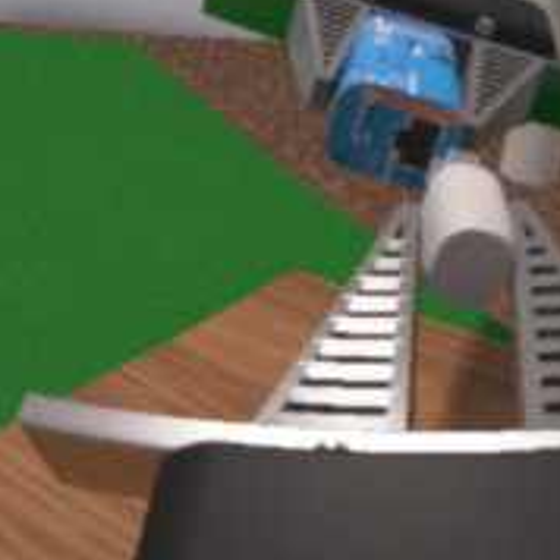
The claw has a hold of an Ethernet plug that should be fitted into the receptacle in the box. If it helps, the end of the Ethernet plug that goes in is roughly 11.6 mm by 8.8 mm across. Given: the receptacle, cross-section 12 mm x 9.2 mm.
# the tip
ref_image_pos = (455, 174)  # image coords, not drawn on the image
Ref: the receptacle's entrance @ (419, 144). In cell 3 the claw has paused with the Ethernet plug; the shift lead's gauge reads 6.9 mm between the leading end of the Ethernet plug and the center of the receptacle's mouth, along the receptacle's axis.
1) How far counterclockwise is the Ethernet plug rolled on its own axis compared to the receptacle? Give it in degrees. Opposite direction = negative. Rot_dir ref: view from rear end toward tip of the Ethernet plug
-3
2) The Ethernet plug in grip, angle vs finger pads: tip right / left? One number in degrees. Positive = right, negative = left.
-4
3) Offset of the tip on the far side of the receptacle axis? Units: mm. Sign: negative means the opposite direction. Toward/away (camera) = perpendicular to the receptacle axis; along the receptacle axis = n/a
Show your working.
Tip at (455, 174), receptacle at (419, 144)
Gap along the axis ≈ 6.9 mm
Pushed straight in, it lands at (453, 161)
Its miss has a component of 19.0 px to the far side
Scale that way ≈ 4.14 px/mm
Offset = 19.0 / 4.14 = 4.6 mm
Answer: 4.6
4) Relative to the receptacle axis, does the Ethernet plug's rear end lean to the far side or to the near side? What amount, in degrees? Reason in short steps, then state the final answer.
Tip at (455, 174)
30 mm back along its center line: (465, 240)
If it were straight, that would be at (463, 246)
The difference has a component of 5.3 px to the near side
At about 4.72 px/mm, that's 5.3 / 4.72 = 1.1 mm
Its rear end leans asin(1.1 / 30) = 2° that way, so its tip points to the far side
Answer: near side, 2°
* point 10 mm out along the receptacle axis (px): (420, 163)
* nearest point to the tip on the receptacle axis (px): (420, 157)
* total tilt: 2°
